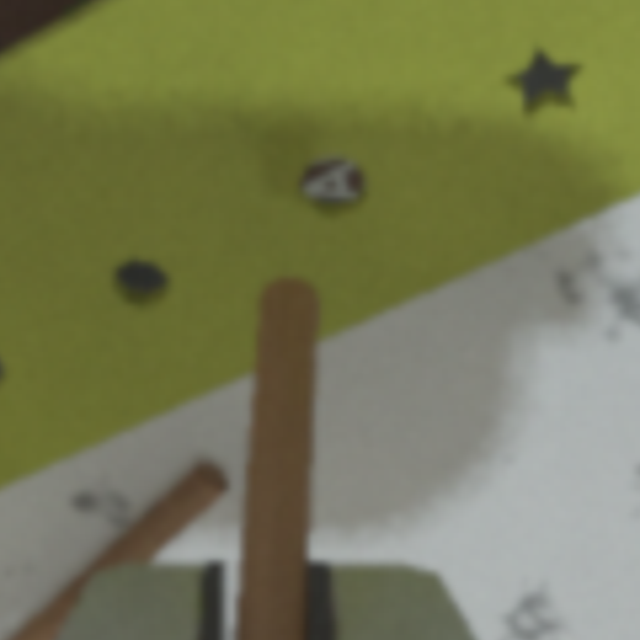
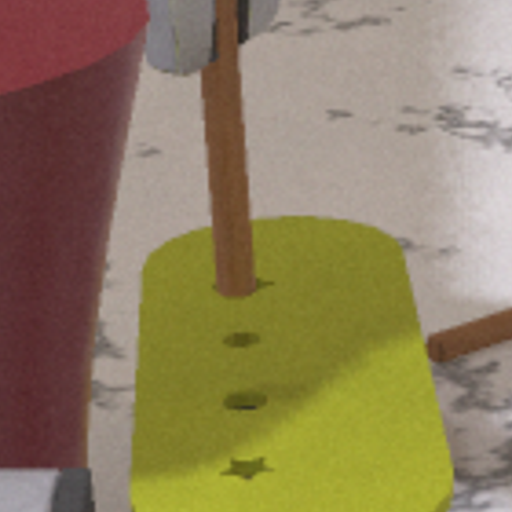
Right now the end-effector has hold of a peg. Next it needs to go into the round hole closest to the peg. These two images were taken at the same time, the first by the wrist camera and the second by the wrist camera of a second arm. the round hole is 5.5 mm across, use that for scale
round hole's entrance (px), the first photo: (332, 188)
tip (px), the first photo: (289, 298)
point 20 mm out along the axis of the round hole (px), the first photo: (327, 343)
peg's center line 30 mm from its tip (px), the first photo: (272, 583)
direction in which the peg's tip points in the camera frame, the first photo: [0.05, -0.65, 0.76]
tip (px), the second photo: (236, 292)
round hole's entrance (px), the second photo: (244, 400)
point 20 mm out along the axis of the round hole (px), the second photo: (232, 240)
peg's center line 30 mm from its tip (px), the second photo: (218, 44)
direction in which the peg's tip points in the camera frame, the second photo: [0.04, 0.93, 0.37]
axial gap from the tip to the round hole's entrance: 12.2 mm
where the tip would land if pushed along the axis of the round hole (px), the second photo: (243, 388)
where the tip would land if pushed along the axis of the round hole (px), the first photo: (295, 206)
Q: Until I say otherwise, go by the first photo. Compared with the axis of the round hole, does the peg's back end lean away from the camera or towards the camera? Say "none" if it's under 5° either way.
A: none
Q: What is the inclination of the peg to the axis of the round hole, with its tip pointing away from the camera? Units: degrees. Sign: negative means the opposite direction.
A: 0
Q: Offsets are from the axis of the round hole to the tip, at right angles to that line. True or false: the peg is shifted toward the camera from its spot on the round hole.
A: False
